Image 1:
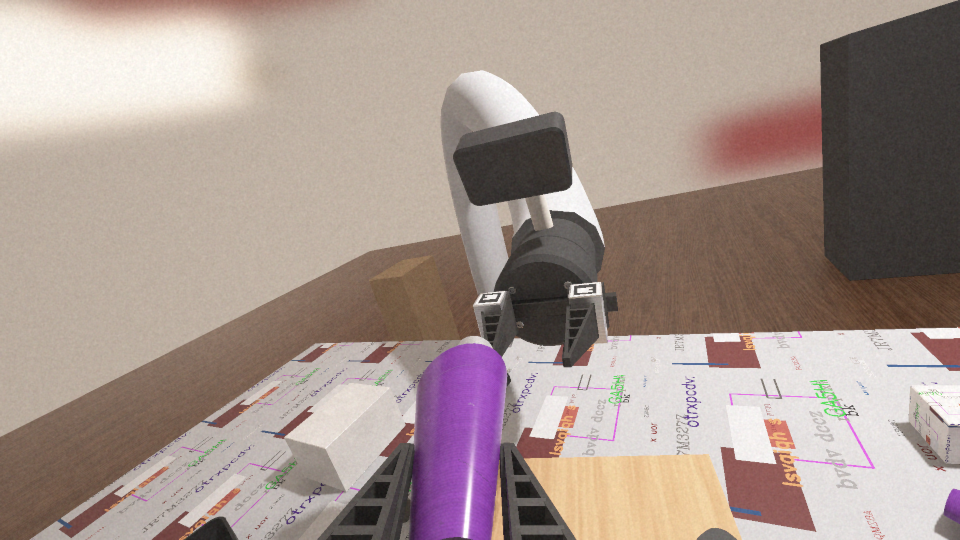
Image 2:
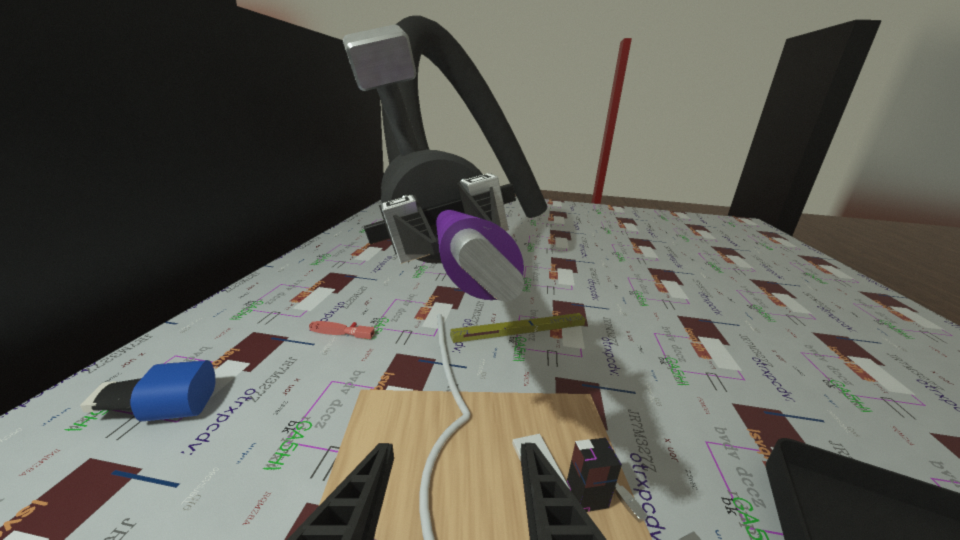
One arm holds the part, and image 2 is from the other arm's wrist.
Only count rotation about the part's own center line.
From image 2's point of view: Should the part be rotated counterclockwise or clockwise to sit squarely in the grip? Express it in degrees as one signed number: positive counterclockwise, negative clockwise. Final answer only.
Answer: -30.1
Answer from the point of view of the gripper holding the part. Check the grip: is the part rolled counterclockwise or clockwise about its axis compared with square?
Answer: clockwise
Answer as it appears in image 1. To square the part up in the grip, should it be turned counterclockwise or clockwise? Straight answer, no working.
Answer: counterclockwise
